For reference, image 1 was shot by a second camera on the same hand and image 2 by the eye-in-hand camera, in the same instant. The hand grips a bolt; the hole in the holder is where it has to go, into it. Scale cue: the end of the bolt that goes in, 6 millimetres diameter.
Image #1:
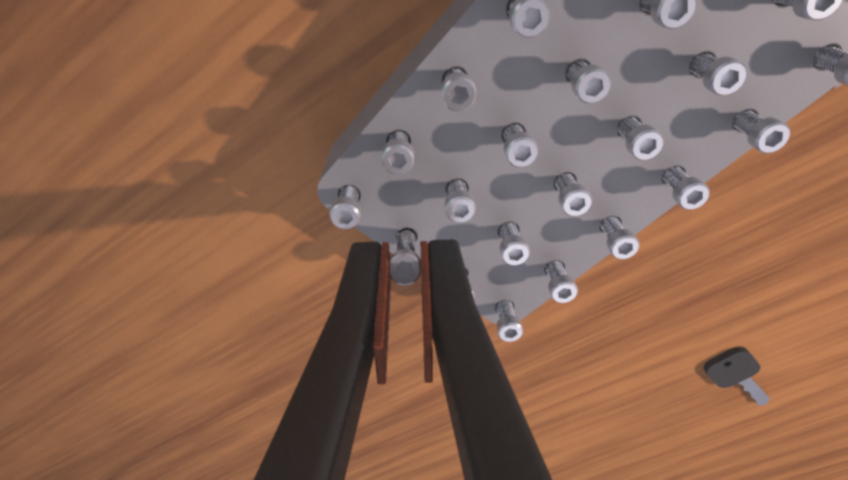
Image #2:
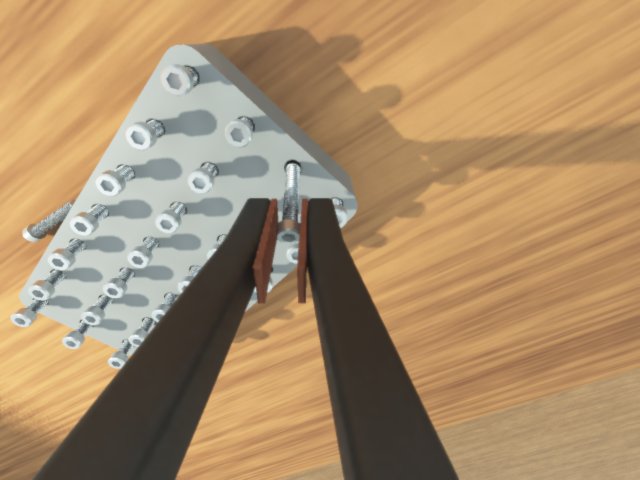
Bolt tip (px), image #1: (406, 238)
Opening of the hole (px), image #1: (406, 236)
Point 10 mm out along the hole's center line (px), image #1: (406, 253)
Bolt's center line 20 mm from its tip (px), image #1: (405, 253)
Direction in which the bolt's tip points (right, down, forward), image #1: [-0.02, -0.24, 0.97]
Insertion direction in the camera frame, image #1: [-0.02, -0.56, 0.83]
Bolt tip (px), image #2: (293, 168)
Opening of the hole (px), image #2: (293, 168)
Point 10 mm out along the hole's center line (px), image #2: (291, 176)
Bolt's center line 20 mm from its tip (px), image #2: (291, 203)
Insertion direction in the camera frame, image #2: [-0.02, -0.54, 0.84]
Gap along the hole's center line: 1.1 mm
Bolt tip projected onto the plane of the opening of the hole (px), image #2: (293, 167)
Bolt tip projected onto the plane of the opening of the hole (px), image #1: (406, 236)
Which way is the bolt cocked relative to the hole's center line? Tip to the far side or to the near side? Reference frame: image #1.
Far side
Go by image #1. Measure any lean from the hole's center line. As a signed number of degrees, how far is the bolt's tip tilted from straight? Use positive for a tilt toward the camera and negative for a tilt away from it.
-20°
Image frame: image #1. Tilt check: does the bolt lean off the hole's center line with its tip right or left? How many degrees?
1° right
